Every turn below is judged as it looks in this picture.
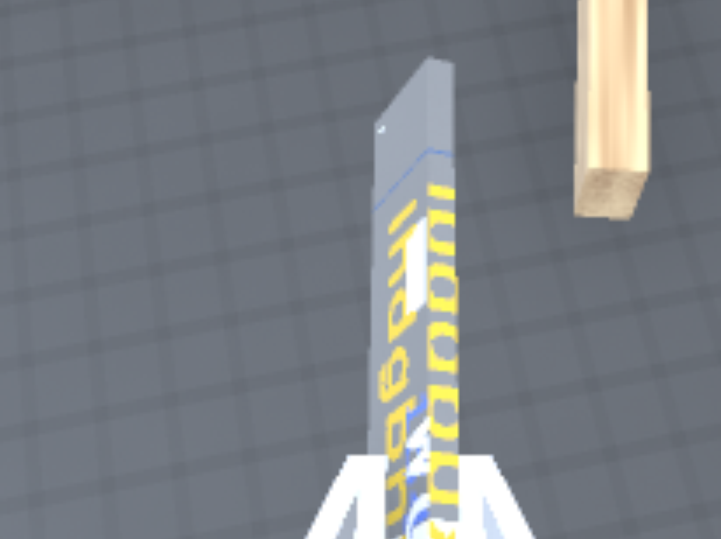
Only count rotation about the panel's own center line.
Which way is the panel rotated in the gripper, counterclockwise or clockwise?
clockwise
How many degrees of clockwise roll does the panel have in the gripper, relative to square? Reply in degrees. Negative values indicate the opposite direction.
23
